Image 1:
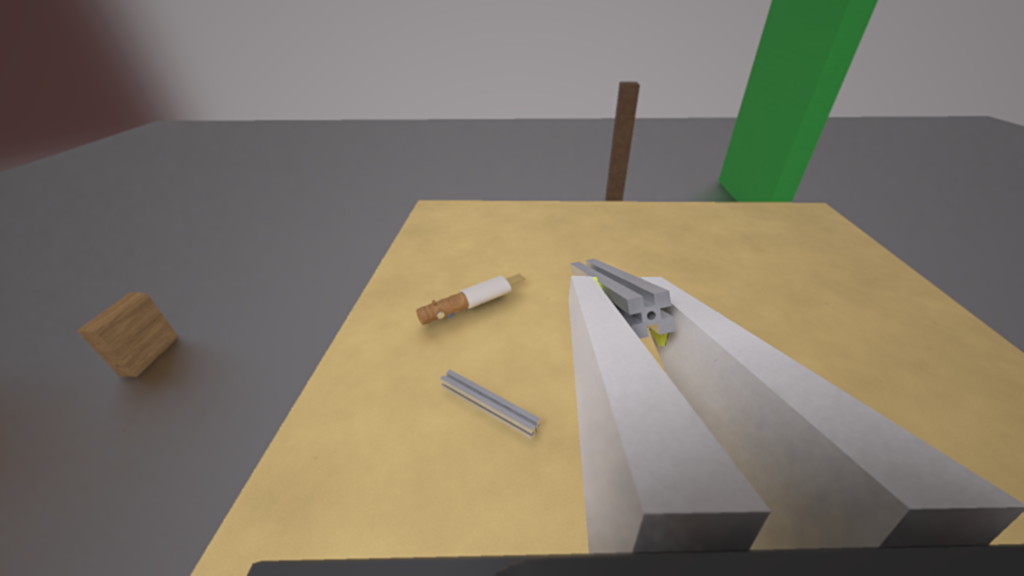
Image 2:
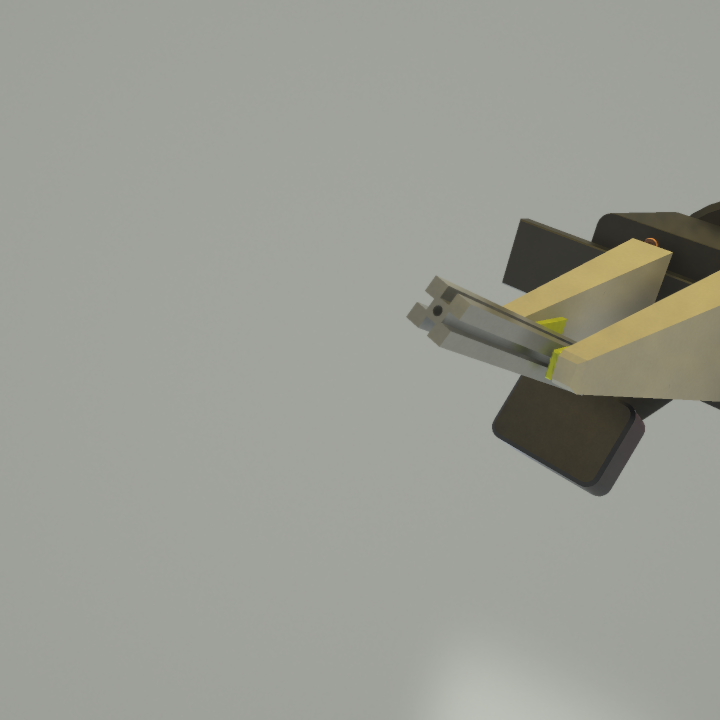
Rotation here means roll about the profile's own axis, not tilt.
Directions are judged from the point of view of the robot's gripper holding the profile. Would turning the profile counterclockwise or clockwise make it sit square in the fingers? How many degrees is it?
13° clockwise

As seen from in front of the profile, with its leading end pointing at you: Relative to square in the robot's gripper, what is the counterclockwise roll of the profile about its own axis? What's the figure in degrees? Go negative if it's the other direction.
-13

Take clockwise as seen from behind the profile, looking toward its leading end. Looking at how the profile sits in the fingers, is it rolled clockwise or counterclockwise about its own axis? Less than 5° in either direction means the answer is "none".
counterclockwise

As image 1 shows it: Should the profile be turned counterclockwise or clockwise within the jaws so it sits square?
clockwise
